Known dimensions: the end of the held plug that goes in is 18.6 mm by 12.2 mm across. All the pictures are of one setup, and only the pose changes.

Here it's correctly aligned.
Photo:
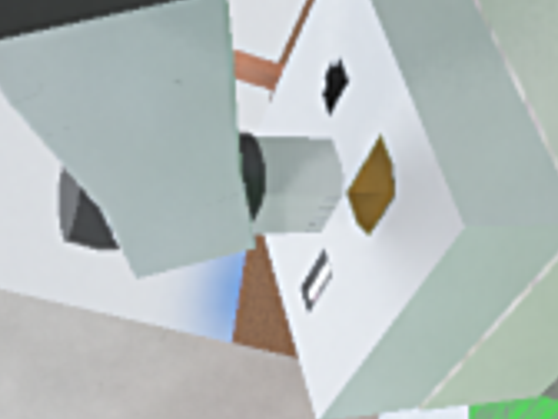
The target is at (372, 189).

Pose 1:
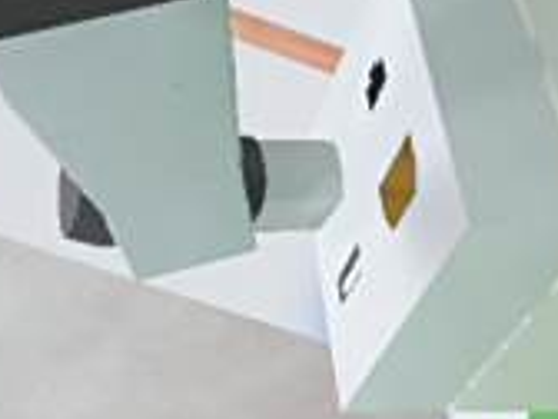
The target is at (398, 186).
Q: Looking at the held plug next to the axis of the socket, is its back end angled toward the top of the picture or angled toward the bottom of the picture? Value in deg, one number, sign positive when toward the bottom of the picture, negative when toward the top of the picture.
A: 3

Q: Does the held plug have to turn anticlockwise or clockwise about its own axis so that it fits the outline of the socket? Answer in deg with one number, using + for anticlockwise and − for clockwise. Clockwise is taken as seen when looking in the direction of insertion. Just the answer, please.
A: 7

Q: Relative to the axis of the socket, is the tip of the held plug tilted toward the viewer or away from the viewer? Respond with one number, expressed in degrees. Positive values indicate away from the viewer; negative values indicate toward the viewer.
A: 8

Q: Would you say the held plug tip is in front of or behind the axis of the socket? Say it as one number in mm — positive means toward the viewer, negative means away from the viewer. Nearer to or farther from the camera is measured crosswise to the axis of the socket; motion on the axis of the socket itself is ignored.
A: 2

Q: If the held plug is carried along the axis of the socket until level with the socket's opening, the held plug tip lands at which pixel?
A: (402, 194)

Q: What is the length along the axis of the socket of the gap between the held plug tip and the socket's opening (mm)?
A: 17 mm

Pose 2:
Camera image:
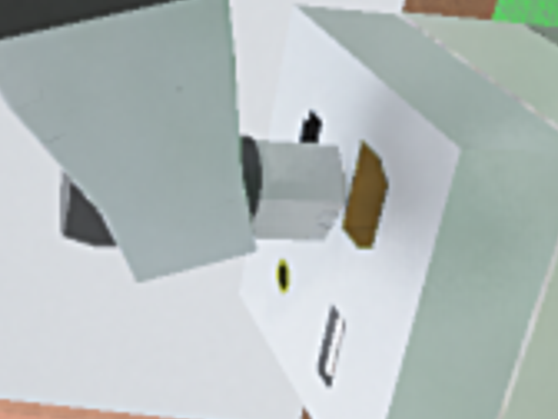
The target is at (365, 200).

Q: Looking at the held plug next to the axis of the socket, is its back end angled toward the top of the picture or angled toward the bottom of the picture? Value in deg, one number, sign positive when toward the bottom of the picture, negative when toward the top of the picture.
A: -3

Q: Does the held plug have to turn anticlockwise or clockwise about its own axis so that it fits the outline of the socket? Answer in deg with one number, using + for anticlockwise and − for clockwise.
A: 25

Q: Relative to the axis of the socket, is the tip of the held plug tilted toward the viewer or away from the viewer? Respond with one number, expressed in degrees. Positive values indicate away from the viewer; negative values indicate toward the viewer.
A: -6

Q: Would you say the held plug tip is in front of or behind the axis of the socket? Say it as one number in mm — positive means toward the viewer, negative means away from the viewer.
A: -6

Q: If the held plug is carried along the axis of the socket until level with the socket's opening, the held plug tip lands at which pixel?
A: (352, 197)

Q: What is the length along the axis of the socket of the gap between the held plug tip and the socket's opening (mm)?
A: 5 mm

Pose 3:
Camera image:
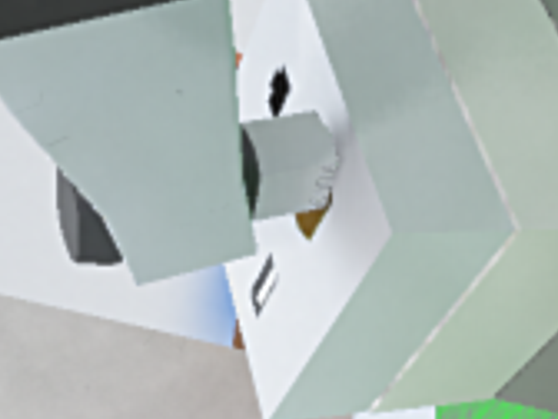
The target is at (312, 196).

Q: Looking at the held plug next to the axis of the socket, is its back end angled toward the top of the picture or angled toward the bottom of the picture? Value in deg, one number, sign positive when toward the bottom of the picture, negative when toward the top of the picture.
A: 10

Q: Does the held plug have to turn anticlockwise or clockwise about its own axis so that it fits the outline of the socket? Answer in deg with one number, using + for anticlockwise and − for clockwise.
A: -7

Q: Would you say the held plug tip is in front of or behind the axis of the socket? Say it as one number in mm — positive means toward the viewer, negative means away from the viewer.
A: 8

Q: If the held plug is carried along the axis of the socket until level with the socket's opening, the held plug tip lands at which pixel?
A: (327, 163)

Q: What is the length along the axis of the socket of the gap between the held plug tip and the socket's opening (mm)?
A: 2 mm

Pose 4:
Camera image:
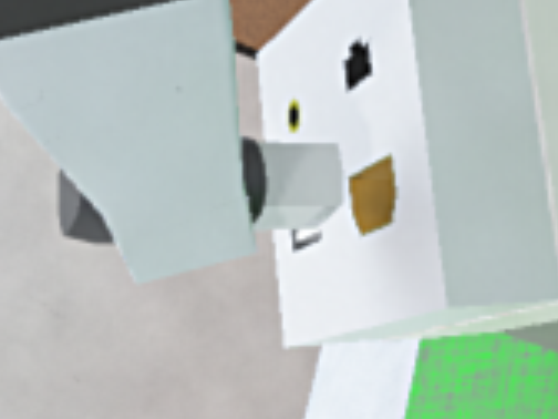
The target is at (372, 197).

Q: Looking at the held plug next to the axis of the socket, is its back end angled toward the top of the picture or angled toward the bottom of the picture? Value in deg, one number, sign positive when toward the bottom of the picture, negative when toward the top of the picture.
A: 0

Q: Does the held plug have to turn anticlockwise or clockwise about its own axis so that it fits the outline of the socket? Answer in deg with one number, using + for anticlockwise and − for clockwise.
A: -10

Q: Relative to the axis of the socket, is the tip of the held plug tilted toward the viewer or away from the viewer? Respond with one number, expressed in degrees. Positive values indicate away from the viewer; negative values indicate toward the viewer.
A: 0

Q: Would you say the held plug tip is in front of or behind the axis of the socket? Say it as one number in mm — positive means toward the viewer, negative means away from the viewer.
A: 1

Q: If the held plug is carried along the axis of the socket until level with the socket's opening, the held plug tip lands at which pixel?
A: (375, 189)

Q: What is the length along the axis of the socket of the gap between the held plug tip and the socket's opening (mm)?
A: 12 mm

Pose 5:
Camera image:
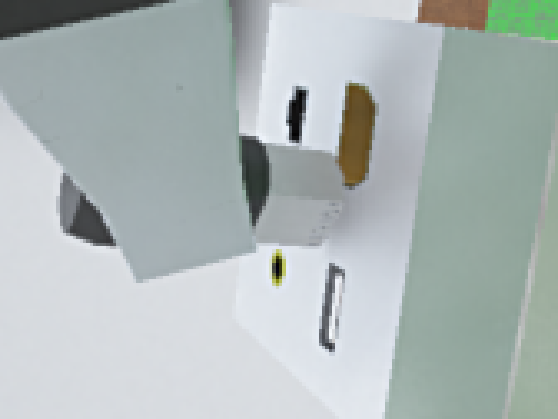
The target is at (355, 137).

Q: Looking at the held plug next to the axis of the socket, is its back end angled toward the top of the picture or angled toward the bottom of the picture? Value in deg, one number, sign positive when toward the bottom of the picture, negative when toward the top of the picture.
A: -3

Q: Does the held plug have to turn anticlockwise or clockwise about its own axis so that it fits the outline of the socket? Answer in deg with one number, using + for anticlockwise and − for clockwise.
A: 30

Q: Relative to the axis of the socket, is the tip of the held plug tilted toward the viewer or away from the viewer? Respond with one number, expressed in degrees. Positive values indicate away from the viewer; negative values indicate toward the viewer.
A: 2

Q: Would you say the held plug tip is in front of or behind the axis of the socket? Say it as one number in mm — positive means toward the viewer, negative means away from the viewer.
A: -9

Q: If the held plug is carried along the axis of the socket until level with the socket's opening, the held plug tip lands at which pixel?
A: (331, 205)

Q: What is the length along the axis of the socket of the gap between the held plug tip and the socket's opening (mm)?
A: 2 mm

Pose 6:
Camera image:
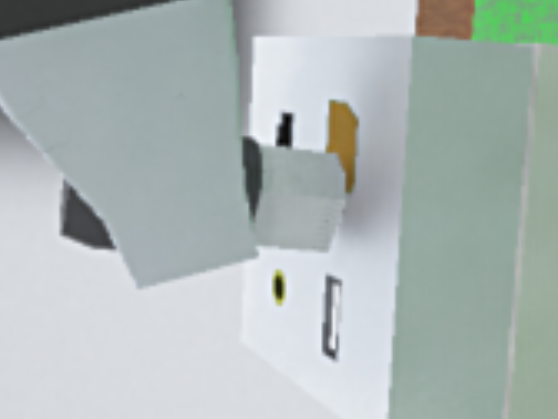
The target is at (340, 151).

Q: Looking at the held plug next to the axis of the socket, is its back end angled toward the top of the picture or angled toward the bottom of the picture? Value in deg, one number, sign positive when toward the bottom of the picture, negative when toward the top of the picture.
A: -6

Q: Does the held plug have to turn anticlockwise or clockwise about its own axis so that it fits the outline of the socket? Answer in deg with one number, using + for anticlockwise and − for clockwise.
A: 28

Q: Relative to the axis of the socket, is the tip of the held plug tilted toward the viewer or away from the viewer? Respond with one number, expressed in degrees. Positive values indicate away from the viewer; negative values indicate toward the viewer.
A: -7

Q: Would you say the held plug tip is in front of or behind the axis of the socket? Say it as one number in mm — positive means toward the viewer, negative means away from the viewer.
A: 6

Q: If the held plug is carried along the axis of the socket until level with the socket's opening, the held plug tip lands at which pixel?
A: (352, 208)

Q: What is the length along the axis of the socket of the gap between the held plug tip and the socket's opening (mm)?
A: 5 mm

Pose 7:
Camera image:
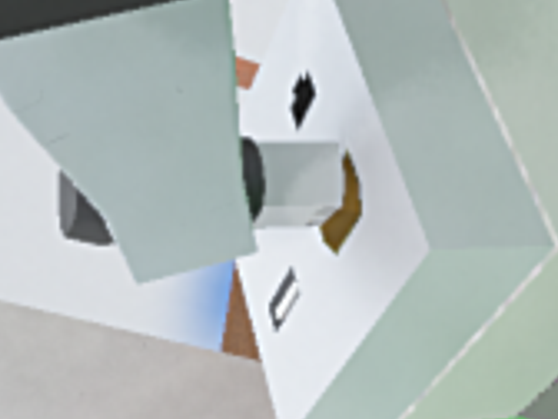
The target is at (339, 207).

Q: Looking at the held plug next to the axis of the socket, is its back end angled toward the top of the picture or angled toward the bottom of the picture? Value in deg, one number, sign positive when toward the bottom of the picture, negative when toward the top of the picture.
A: 1

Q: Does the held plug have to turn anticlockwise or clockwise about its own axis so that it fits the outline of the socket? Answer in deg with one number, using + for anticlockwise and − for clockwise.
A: 16

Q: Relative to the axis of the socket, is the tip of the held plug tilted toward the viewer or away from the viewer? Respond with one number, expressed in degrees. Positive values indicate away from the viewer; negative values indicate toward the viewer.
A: -2

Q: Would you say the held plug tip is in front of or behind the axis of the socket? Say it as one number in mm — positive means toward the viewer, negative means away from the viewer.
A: -2

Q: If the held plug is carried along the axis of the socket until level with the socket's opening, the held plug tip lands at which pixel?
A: (335, 187)

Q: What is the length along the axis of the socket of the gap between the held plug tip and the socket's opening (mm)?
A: 2 mm
